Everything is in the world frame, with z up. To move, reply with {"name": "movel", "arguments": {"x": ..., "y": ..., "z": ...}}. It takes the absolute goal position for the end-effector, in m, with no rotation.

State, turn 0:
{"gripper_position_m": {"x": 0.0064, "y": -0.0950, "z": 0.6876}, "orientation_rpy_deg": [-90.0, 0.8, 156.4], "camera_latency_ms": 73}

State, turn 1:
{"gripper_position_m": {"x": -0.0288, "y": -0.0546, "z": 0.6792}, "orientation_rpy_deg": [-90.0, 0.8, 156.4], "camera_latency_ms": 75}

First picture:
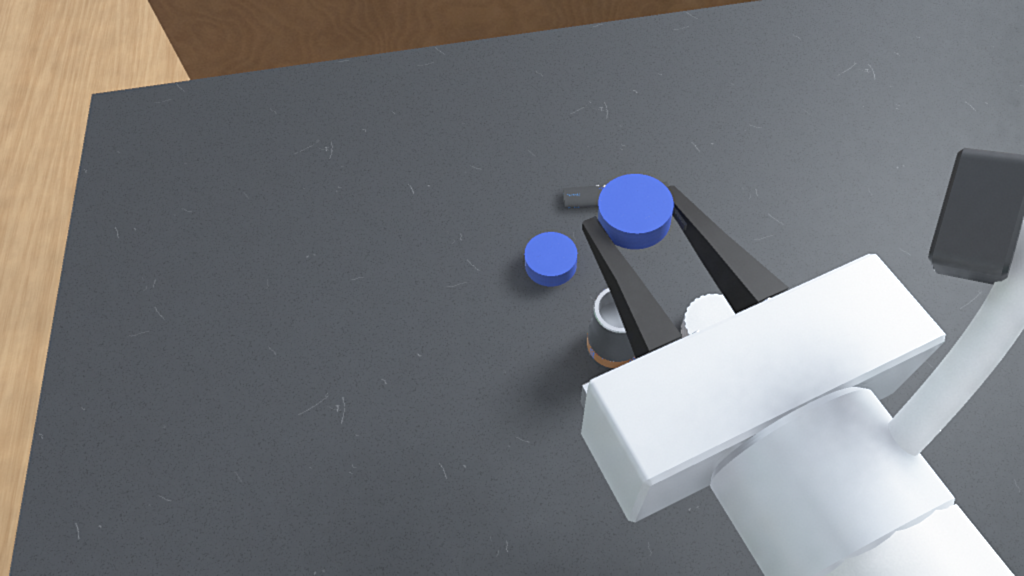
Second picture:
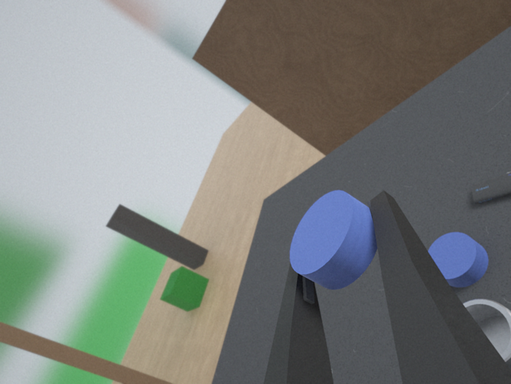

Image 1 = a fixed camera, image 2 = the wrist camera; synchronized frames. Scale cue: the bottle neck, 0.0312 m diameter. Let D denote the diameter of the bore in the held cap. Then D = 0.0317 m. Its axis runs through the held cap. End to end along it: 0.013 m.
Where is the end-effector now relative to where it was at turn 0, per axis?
{"x": -0.0352, "y": 0.0404, "z": -0.0084}
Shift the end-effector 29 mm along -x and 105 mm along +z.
{"name": "movel", "arguments": {"x": -0.0578, "y": -0.0546, "z": 0.7842}}
